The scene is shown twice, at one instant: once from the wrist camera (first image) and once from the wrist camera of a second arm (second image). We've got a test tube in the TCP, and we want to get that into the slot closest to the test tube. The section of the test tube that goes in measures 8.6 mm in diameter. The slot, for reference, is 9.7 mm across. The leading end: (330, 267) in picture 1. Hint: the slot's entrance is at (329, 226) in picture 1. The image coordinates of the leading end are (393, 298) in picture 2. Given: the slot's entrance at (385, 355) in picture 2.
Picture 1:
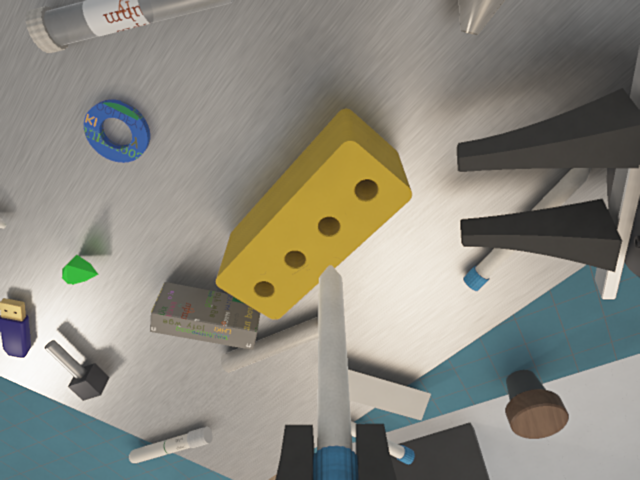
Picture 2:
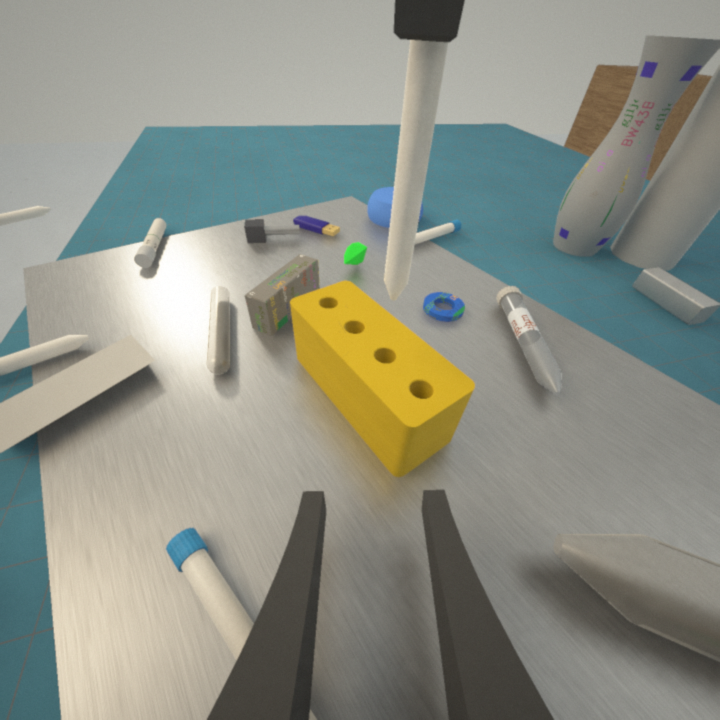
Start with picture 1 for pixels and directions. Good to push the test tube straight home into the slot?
Yes. It's lined up and straight, so guide it straight in.
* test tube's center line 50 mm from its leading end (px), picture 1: (333, 372)
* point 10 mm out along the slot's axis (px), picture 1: (329, 239)
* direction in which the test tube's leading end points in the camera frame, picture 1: [0.01, -0.55, 0.83]
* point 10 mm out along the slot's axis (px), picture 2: (387, 337)
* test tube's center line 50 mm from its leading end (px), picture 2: (415, 143)
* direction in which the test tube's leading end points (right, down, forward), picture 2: [-0.04, 0.70, 0.71]
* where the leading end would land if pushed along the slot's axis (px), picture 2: (385, 355)
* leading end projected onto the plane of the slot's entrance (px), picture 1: (329, 226)
